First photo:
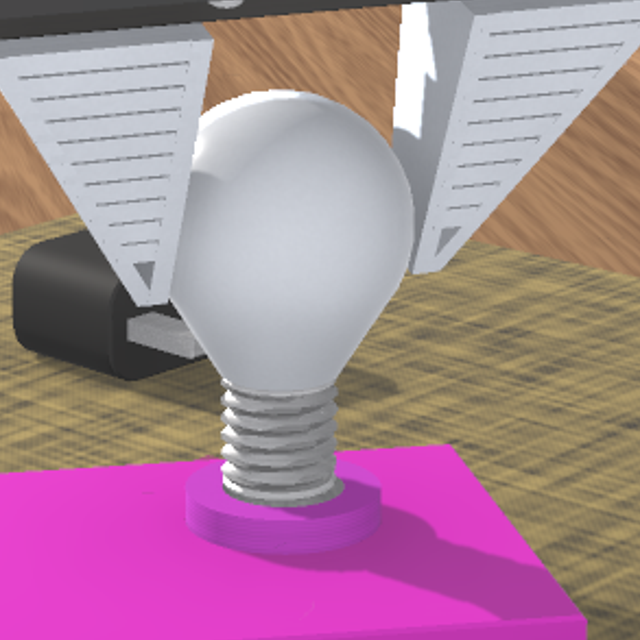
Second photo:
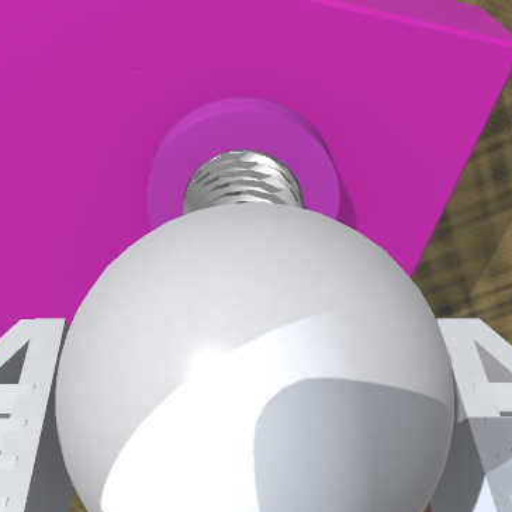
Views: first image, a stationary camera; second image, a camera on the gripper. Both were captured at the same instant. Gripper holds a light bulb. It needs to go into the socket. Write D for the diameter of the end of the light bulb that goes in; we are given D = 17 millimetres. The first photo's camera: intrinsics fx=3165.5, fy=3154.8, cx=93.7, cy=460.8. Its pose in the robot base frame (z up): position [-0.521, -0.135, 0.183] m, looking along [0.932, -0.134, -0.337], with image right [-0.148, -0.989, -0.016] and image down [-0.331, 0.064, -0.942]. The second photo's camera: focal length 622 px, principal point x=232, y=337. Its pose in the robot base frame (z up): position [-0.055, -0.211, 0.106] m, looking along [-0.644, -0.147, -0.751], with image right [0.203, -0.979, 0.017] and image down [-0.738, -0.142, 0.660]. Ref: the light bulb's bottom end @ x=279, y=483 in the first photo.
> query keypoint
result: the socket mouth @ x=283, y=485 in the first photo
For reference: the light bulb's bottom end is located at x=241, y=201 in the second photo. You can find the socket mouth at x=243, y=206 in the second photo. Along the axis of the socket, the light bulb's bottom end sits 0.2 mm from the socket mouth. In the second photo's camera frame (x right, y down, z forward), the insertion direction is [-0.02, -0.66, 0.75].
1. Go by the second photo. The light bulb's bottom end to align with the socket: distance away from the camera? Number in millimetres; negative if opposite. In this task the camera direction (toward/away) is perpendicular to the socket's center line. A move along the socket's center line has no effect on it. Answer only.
0.9

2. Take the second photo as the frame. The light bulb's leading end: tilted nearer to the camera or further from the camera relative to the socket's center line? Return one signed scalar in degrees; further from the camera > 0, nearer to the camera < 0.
0
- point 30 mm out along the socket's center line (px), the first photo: x=284, y=287
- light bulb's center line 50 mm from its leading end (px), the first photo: x=280, y=147
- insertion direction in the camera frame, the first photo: [0.02, 0.94, 0.34]
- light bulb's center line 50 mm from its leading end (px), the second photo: x=258, y=491
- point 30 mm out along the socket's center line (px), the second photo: x=251, y=342
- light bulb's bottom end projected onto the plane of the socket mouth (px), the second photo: x=241, y=201
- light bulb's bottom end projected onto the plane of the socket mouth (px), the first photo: x=279, y=484
